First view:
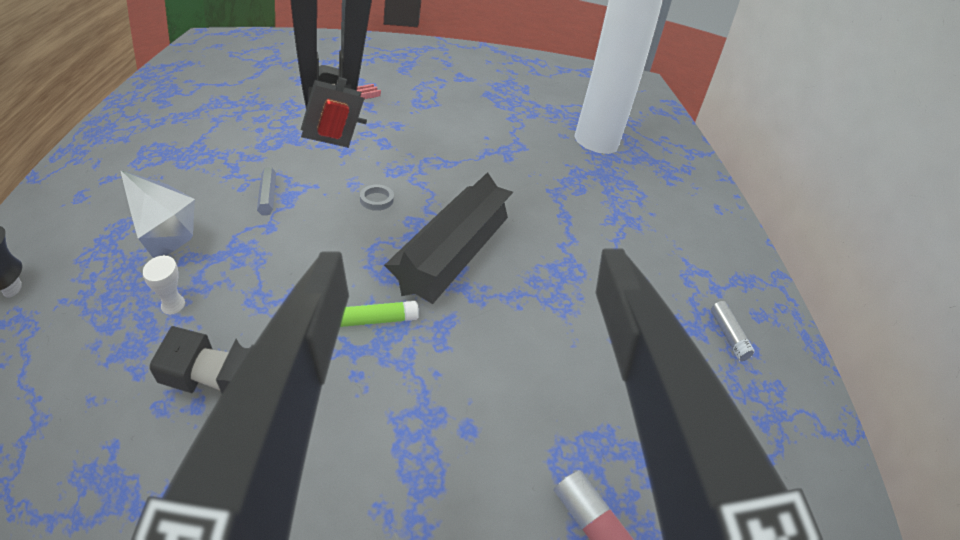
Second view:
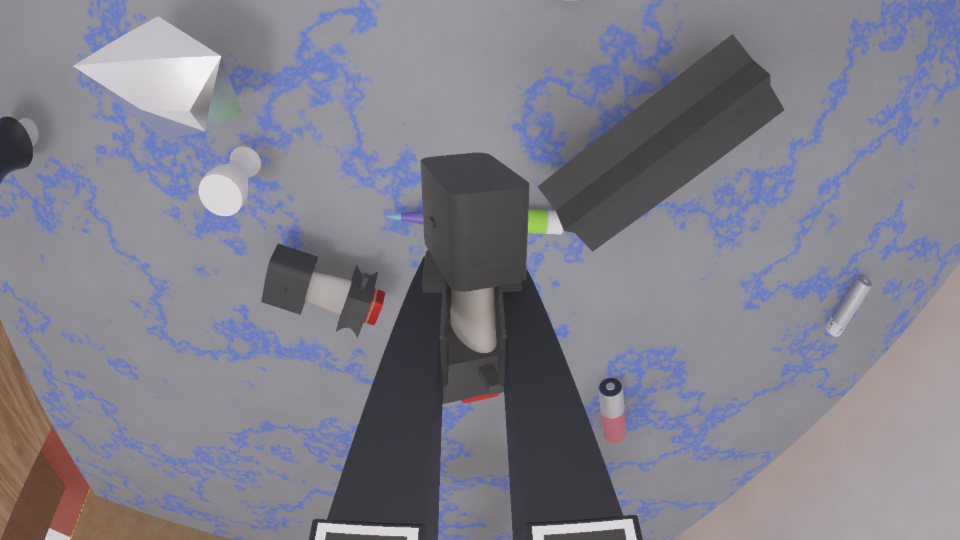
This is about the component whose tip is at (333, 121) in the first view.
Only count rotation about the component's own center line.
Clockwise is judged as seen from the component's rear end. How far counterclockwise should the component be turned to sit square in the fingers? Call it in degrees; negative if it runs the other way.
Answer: -17.7
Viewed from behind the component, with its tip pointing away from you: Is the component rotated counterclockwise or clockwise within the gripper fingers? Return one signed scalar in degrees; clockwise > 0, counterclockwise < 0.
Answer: -17.7
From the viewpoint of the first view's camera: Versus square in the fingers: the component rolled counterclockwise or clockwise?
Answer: clockwise
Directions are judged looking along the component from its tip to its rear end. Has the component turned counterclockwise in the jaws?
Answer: no
